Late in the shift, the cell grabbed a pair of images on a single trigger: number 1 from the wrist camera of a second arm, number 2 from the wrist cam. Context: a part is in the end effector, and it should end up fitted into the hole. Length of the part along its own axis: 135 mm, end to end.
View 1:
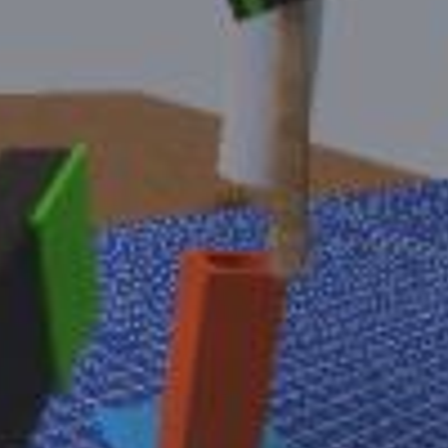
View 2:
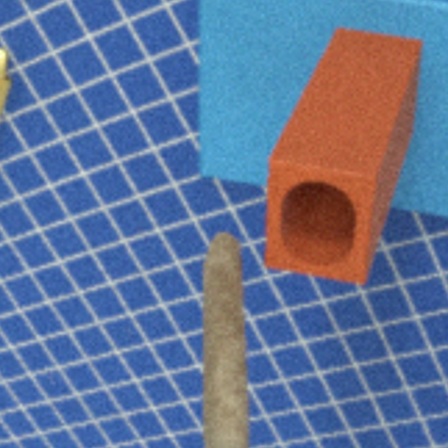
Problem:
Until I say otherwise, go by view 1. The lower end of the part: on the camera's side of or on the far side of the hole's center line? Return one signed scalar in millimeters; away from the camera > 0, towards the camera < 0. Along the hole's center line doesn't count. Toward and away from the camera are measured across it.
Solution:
-11.9
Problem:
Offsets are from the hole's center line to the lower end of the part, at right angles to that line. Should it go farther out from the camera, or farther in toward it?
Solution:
Farther out from the camera, 11.9 mm.
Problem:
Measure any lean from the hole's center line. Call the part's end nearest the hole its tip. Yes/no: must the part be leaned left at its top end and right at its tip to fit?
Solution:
no
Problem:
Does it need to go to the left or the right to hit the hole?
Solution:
left
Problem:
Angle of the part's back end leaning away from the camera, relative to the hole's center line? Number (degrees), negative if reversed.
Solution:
14.6
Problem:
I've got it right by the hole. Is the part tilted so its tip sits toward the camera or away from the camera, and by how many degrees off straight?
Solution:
Tip toward the camera, 14.6°
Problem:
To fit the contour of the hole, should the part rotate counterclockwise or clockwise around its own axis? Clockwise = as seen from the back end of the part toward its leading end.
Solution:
Counterclockwise
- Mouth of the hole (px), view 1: (235, 260)
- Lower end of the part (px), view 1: (288, 280)
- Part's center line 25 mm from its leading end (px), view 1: (289, 176)
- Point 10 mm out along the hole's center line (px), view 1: (241, 222)
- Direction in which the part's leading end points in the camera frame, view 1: [-0.01, 1.00, -0.05]
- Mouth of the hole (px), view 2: (317, 224)
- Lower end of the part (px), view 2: (221, 245)
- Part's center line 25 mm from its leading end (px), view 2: (223, 330)
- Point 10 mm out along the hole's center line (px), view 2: (304, 256)
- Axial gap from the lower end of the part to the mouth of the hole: 0.7 mm
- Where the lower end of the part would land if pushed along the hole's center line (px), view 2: (222, 243)
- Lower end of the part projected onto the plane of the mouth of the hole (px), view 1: (287, 283)
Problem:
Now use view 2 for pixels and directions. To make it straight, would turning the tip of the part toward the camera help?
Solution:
Yes
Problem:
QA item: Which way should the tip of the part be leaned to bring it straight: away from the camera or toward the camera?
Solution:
The tip should be leaned 6.7° toward the camera.
